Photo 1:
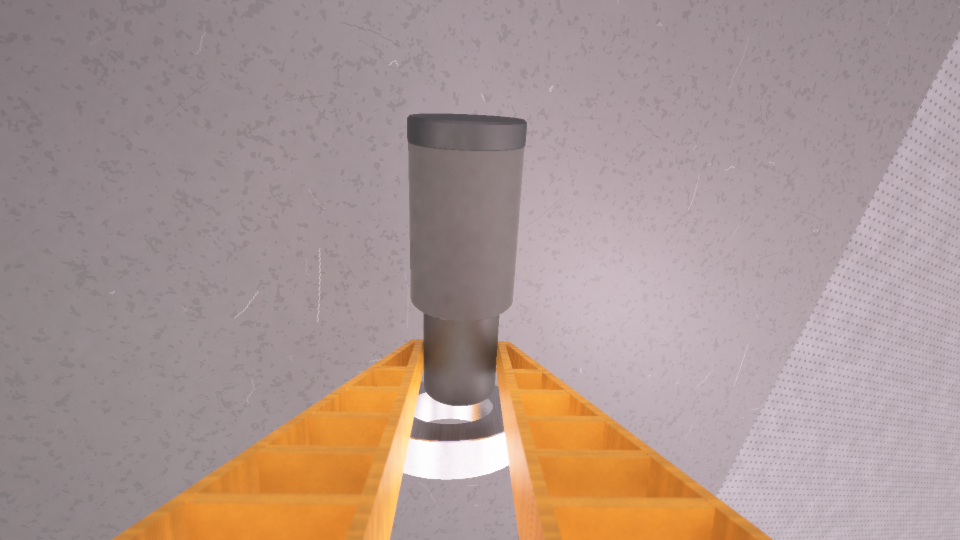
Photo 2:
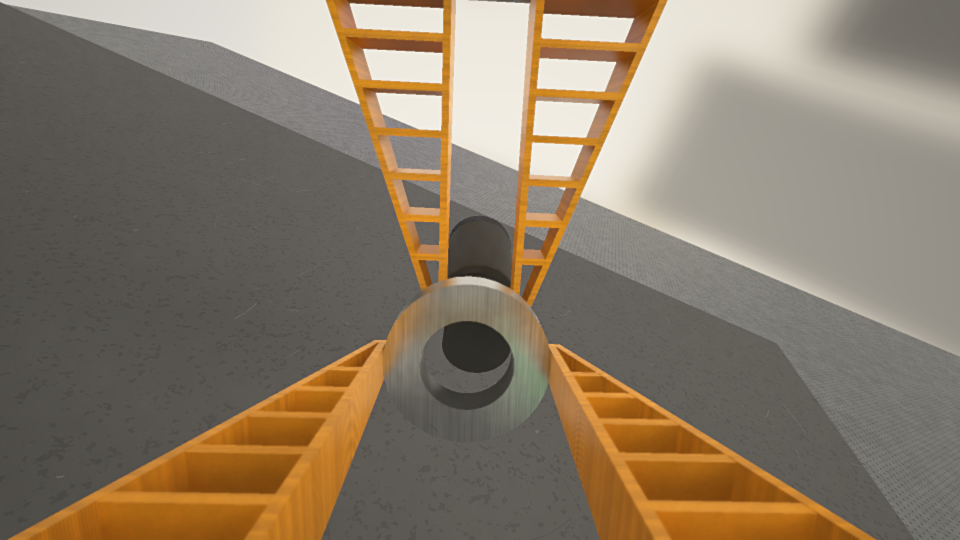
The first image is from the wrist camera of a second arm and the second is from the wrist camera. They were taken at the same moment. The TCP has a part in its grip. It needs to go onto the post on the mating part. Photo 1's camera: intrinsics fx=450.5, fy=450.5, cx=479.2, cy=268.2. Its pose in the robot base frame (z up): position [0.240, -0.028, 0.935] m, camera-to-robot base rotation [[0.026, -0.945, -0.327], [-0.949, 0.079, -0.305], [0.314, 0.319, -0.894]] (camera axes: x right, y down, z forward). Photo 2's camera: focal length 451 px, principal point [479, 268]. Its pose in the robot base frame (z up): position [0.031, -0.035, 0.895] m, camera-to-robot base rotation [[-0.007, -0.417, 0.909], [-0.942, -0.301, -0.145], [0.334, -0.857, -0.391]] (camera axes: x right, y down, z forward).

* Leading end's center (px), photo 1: [450, 405]
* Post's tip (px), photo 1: [459, 383]
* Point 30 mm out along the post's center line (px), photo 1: [457, 454]
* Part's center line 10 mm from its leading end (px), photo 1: [449, 434]
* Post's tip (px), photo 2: [476, 345]
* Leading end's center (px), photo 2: [467, 352]
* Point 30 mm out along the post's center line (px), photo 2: [474, 412]
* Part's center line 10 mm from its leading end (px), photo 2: [467, 365]
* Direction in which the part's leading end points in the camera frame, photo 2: [-0.02, -0.19, 0.98]
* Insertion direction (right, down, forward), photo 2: [0.01, -0.46, 0.89]
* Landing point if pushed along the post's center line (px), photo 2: [468, 339]
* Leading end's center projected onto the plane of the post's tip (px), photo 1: [450, 387]

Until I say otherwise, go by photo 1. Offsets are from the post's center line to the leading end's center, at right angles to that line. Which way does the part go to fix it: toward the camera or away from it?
Away from the camera, 2 mm.

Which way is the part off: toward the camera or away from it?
Toward the camera, 2 mm.

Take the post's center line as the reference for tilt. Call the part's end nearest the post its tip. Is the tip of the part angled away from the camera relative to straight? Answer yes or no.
yes
